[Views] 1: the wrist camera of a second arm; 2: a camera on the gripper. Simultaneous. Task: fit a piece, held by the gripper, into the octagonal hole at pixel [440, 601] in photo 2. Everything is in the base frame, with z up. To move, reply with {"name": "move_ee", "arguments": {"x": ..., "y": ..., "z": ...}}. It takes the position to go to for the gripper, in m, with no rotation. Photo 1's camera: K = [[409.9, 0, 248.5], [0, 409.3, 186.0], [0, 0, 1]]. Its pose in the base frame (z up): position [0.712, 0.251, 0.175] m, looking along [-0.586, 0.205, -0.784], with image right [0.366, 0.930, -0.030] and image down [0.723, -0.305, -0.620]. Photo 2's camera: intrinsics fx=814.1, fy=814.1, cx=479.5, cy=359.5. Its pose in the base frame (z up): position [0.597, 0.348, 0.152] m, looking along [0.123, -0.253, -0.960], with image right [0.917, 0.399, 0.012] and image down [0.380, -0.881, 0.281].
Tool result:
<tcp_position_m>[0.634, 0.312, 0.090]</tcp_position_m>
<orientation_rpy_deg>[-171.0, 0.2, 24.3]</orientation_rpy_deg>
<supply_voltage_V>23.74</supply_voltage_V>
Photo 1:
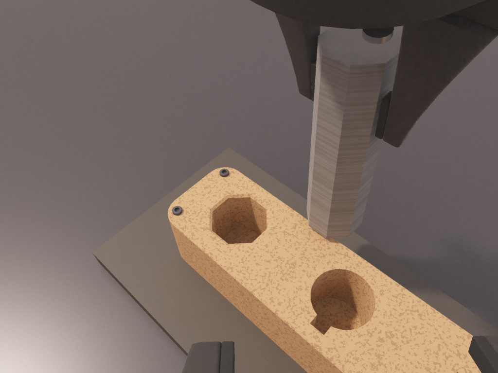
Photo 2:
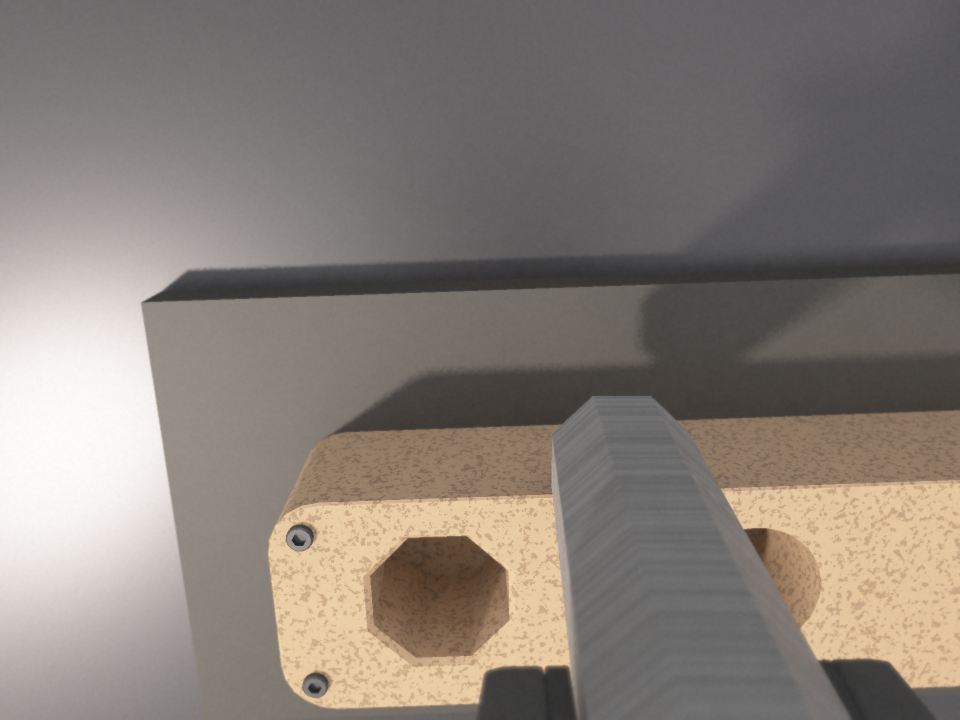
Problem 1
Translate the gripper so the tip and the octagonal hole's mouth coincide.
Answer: {"name": "move_ee", "arguments": {"x": 0.619, "y": 0.278, "z": 0.088}}
